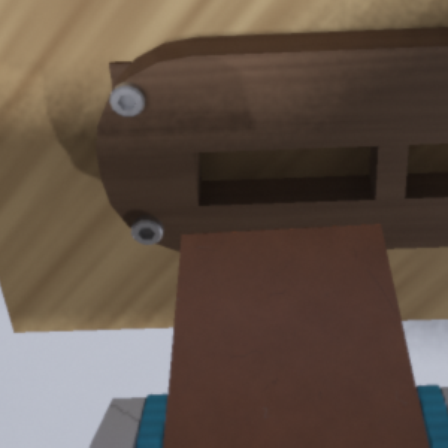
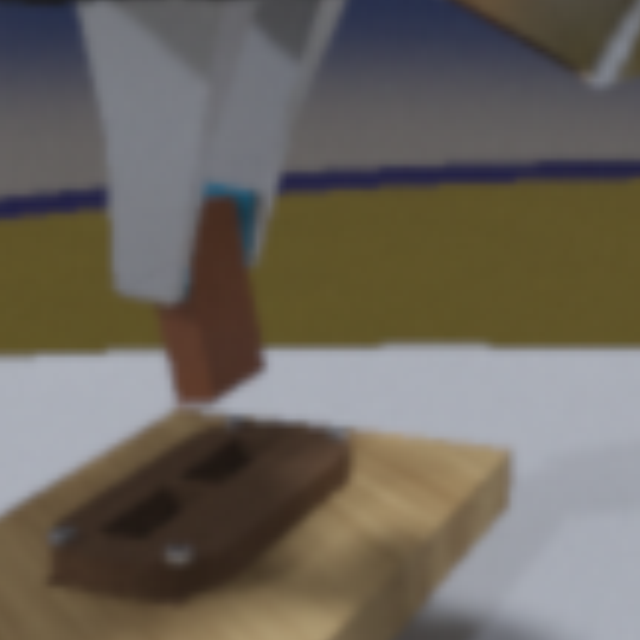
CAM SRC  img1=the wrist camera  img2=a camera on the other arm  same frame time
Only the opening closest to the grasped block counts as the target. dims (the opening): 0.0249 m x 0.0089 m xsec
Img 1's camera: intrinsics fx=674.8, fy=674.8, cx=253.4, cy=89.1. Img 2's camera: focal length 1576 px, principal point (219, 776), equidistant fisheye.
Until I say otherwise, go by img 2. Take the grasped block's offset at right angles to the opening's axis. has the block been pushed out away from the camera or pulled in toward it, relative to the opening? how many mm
pushed out away from the camera, 1.5 mm
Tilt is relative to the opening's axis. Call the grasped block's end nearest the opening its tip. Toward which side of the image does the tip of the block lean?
Right
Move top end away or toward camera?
toward
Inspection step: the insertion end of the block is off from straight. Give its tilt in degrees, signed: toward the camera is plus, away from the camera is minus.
4°
